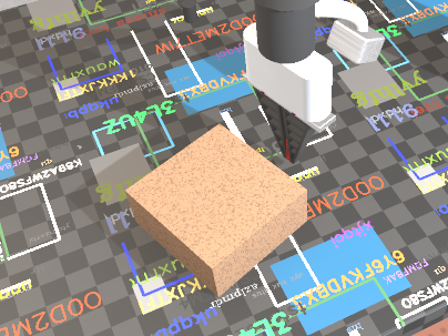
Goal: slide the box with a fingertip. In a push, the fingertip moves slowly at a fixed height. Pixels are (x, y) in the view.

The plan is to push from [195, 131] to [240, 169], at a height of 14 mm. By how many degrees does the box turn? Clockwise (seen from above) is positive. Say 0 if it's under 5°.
25
